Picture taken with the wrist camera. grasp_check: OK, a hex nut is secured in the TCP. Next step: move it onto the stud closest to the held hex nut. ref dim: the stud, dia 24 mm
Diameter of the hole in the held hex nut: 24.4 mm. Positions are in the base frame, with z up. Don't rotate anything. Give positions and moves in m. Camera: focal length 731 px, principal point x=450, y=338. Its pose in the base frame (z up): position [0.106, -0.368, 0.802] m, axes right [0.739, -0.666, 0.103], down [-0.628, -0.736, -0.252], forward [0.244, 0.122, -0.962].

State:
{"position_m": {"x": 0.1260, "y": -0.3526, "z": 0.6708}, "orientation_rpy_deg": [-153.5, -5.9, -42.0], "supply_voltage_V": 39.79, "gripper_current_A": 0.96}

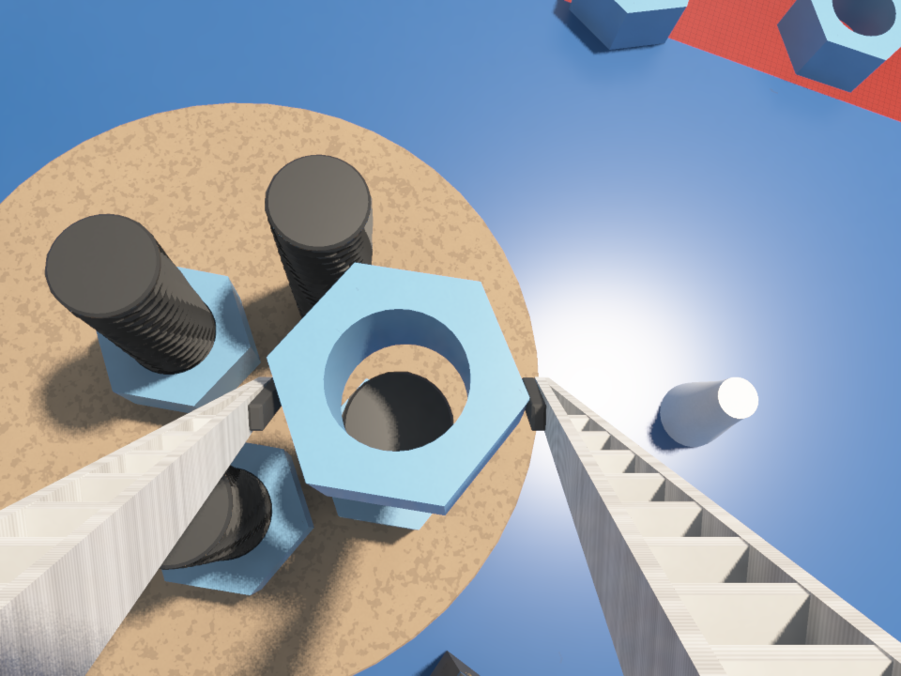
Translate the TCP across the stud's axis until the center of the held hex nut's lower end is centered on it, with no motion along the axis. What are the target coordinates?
{"x": 0.1239, "y": -0.3539, "z": 0.6708}
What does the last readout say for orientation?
[-153.5, -5.9, -42.0]
